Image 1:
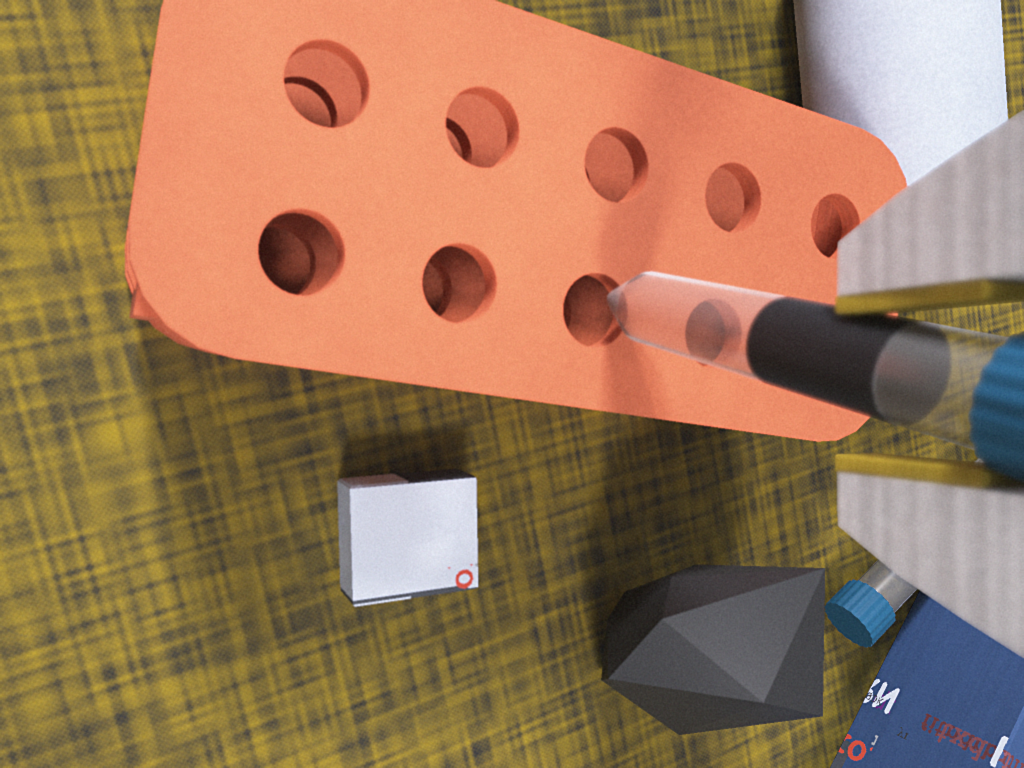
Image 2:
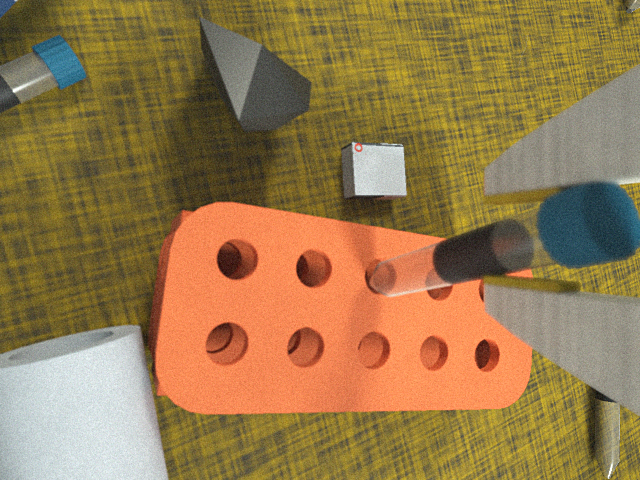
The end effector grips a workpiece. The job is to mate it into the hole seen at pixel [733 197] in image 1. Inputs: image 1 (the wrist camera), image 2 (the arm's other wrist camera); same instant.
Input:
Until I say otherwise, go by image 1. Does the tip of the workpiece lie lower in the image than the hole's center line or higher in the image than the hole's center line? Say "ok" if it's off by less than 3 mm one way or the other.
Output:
Lower
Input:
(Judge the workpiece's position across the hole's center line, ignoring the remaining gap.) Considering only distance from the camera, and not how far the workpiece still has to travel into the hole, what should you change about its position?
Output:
Move it farther from the camera
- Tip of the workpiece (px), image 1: (614, 299)
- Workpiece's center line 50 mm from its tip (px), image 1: (882, 366)
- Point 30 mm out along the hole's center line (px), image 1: (886, 165)
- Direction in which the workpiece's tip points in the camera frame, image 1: [-0.42, -0.22, 0.88]
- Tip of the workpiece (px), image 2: (373, 282)
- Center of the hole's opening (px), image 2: (306, 347)
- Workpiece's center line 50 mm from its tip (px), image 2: (499, 248)
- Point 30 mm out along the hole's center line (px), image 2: (359, 370)
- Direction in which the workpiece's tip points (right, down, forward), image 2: [-0.37, 0.22, 0.90]
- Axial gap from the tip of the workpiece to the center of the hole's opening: 0.4 mm
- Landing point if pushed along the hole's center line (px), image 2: (372, 282)
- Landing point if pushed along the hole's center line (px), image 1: (612, 299)
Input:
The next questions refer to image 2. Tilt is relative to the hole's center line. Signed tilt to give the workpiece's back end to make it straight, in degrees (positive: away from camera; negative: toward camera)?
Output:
+4°
